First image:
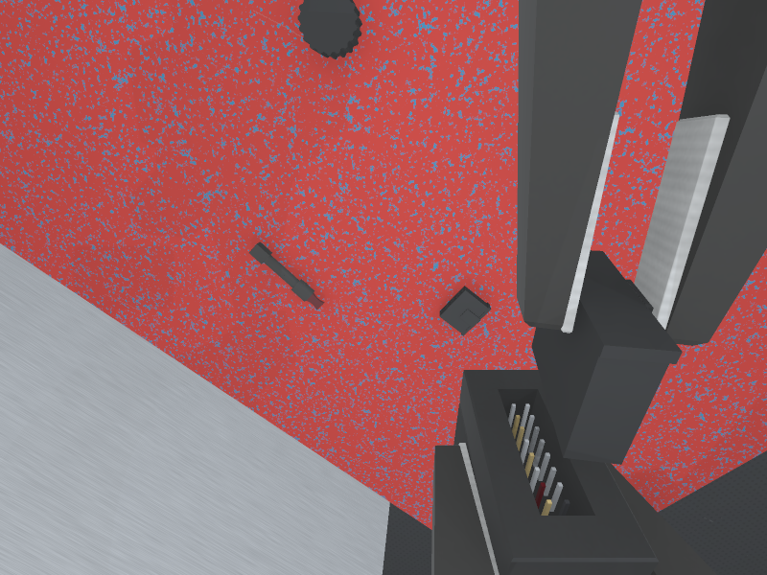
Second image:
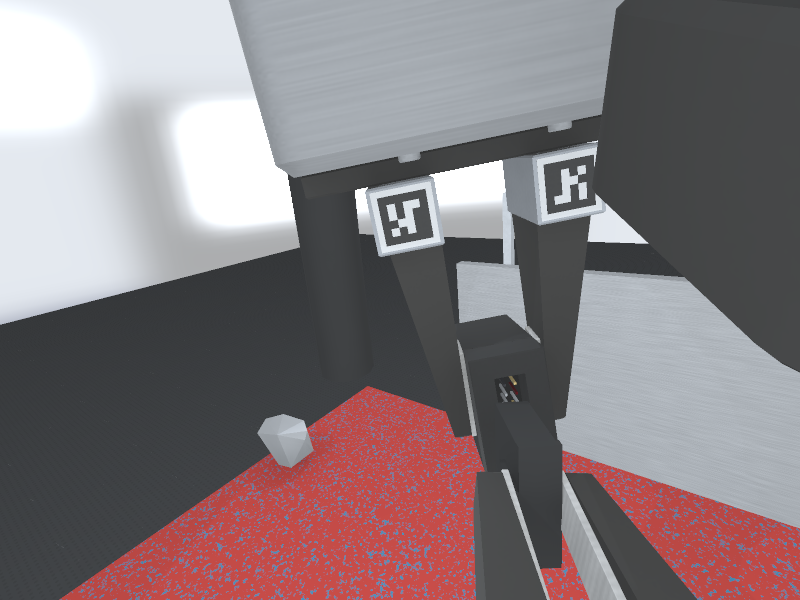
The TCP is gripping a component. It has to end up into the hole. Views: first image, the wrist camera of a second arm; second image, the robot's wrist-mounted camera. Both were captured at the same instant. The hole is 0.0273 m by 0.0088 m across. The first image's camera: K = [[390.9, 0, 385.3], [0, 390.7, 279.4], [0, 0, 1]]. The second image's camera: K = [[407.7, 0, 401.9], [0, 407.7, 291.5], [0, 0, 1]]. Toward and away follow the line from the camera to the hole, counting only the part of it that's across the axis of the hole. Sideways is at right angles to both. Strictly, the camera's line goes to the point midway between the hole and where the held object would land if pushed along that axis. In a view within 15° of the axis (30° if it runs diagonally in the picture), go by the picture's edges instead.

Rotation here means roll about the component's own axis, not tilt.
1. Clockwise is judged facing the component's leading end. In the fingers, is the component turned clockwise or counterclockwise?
clockwise
